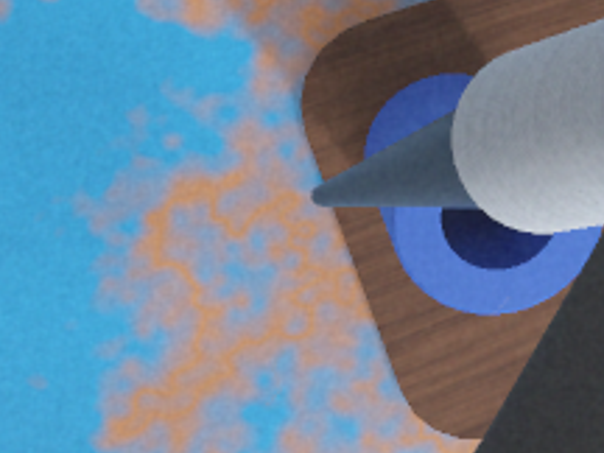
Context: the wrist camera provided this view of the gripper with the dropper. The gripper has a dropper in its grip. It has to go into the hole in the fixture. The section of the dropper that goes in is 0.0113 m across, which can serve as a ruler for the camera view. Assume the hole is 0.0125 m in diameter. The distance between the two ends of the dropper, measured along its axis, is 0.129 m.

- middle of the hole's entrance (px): (501, 213)
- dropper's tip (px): (322, 195)
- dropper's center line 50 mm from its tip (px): (536, 140)
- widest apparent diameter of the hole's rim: 121 px
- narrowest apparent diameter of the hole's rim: 110 px
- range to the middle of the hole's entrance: 19.1 cm
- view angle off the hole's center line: 11 deg
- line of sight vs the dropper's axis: 19 deg

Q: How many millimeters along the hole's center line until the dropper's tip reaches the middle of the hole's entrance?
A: Unclear from nearly end-on: about 0 to 18 mm. A side view would help.
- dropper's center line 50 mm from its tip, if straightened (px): (338, 287)
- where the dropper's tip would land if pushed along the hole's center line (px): (321, 193)

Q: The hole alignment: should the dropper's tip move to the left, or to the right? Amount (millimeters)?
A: right, 18.0 mm

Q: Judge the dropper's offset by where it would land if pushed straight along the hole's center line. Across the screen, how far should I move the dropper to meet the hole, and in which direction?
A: 18.0 mm to the right

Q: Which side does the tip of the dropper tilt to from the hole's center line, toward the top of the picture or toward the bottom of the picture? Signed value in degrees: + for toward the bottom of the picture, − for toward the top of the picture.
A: 12

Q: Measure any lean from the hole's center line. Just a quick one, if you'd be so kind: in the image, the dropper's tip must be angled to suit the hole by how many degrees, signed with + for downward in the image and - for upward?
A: -12°

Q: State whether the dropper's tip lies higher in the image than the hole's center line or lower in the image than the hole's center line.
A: higher

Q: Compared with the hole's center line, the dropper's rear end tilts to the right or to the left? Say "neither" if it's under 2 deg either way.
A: right

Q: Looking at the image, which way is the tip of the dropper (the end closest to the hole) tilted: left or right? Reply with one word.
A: left
